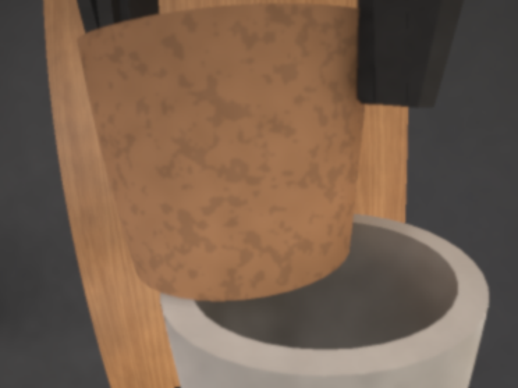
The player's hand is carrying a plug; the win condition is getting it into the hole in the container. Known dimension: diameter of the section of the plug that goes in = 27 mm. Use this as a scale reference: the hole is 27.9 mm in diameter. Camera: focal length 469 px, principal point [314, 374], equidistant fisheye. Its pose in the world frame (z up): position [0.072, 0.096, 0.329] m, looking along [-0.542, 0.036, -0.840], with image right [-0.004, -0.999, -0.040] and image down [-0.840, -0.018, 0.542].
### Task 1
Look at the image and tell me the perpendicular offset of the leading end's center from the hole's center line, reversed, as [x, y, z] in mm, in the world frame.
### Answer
[-0.7, -9.7, 5.4]

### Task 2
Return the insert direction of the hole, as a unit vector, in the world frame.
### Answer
[-0.99, 0.00, -0.13]

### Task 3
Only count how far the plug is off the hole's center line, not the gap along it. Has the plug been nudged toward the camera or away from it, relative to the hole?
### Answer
Away from it

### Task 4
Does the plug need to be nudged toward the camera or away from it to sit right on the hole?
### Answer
Toward it

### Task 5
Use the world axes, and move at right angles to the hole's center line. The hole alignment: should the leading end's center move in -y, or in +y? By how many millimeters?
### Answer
-y, 9.7 mm

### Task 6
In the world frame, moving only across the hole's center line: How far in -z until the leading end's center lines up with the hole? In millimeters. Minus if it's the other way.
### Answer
-5.4

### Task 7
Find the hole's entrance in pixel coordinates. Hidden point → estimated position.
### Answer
[324, 269]

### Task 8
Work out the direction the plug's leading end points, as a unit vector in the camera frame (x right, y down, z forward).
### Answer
[0.01, 0.76, 0.65]

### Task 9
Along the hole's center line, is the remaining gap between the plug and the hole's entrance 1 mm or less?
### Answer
yes

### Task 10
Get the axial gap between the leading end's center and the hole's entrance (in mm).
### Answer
0.3 mm

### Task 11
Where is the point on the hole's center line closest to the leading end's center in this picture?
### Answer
[324, 266]

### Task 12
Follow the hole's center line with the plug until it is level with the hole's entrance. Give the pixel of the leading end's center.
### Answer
[241, 247]
